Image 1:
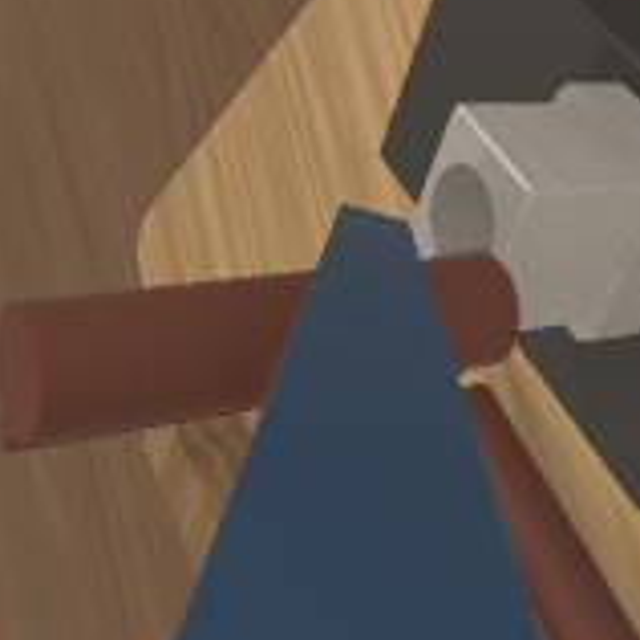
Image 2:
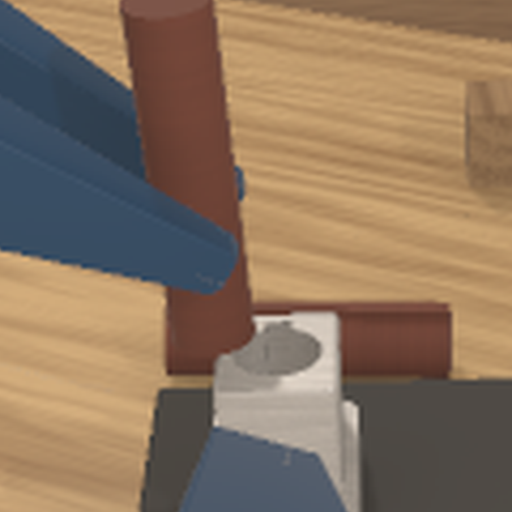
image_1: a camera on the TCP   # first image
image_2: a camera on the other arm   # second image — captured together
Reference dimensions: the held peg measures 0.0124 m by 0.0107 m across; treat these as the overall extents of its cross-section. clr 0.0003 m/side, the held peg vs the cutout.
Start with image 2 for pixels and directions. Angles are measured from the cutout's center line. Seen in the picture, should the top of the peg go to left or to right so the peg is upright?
right
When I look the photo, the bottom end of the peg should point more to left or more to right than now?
left
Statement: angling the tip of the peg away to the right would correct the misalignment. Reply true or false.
false
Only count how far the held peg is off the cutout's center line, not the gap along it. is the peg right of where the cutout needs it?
no
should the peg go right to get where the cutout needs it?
yes
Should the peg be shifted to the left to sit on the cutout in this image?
No
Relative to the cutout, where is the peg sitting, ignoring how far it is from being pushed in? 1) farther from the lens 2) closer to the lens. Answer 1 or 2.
1
